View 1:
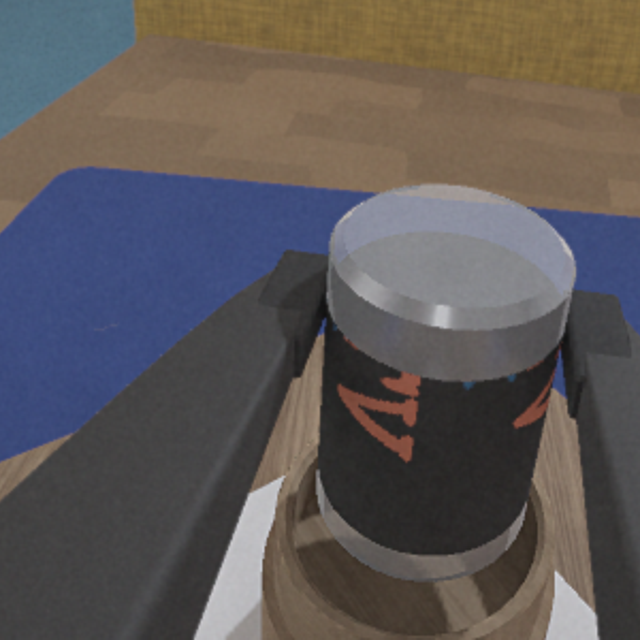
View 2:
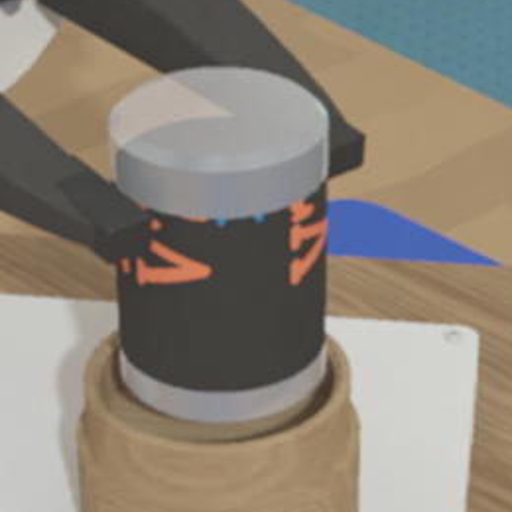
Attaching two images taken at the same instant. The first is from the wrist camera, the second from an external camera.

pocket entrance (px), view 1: (416, 506)
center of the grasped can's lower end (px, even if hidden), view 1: (421, 490)
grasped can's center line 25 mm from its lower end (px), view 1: (435, 384)
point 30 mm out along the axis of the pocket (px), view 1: (433, 377)
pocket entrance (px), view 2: (217, 371)
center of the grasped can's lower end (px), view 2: (223, 371)
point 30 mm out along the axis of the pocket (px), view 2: (214, 231)
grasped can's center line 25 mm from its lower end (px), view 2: (221, 254)
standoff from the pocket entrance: 1.4 mm
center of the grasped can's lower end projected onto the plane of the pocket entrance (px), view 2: (223, 377)
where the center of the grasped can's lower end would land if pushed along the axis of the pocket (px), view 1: (420, 495)

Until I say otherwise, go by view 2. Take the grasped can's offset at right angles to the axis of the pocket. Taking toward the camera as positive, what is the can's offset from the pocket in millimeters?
2.2 mm

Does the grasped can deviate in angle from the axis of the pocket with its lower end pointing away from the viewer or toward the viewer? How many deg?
0°

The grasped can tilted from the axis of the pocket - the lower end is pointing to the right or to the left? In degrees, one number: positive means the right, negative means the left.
0

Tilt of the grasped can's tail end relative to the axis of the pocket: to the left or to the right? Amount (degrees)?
0°
